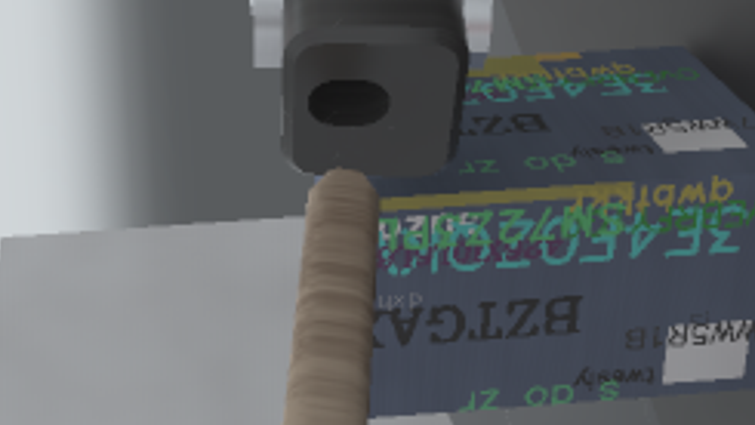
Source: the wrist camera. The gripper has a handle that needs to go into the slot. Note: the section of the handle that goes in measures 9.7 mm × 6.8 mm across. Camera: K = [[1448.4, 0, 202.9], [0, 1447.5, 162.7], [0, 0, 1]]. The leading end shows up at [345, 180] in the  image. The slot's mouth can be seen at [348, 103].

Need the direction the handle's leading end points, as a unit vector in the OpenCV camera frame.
[0.13, -0.64, 0.76]

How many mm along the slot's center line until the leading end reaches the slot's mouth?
10.8 mm

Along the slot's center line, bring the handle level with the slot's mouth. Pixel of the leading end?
[343, 126]

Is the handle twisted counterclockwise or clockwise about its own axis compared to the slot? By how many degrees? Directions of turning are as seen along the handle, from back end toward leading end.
Clockwise, 5.8°

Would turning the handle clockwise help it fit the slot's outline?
No.

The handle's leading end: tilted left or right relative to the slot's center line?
Right

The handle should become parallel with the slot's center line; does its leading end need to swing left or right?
Left

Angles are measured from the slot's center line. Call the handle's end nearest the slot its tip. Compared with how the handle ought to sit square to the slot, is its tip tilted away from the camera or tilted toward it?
Away from the camera

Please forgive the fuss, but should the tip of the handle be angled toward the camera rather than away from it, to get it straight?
Yes

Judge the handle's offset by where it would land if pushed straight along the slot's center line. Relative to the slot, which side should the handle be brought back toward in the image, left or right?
Right

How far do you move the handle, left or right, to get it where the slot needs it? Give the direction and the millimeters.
0.9 mm right

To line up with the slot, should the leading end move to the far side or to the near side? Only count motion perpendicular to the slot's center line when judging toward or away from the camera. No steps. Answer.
Near side
